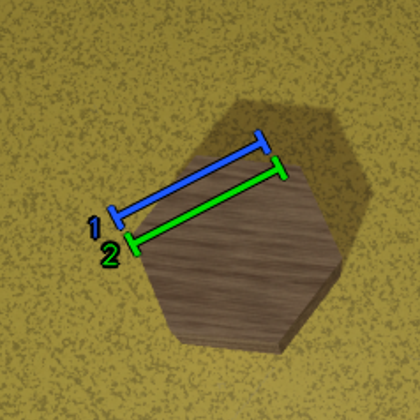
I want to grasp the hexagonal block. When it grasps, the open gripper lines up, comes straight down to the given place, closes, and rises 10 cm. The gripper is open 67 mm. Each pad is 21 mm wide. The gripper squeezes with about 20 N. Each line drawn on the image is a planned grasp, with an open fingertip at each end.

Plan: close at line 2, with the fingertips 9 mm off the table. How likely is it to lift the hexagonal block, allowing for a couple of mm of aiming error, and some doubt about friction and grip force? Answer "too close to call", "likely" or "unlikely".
unlikely
